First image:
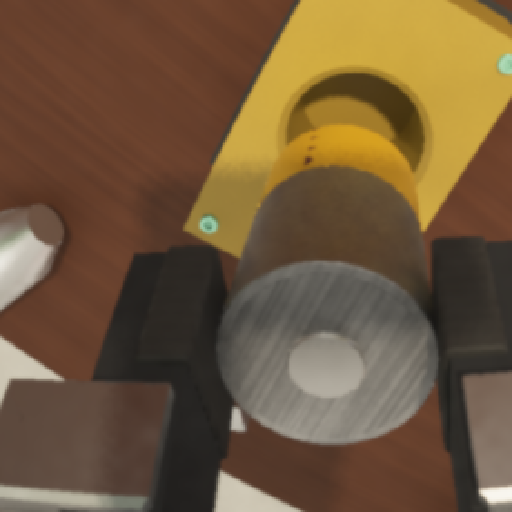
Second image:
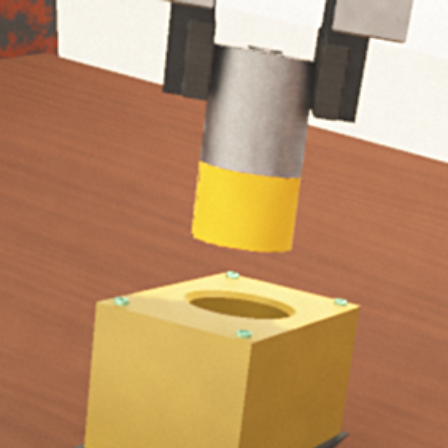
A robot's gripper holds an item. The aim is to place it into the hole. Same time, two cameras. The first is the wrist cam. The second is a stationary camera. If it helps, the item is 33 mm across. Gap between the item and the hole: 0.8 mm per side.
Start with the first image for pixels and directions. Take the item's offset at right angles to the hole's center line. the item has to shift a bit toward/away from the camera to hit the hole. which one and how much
toward, 5 mm
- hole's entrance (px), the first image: (354, 143)
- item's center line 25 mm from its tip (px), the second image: (251, 165)
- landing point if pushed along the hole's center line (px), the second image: (234, 306)
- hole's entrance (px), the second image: (240, 304)
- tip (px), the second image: (241, 241)
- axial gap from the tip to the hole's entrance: 22 mm
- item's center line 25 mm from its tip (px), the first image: (336, 249)
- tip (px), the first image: (341, 196)
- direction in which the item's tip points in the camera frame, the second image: [-0.17, 0.94, 0.31]
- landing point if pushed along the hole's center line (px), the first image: (345, 159)
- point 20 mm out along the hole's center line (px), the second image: (247, 246)
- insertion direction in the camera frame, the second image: [-0.17, 0.93, 0.32]
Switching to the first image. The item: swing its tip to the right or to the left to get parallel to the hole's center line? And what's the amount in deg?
0 degrees
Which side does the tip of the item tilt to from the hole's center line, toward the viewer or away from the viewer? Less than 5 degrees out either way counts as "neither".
neither
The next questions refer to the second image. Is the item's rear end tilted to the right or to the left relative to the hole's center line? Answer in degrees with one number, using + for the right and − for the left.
0
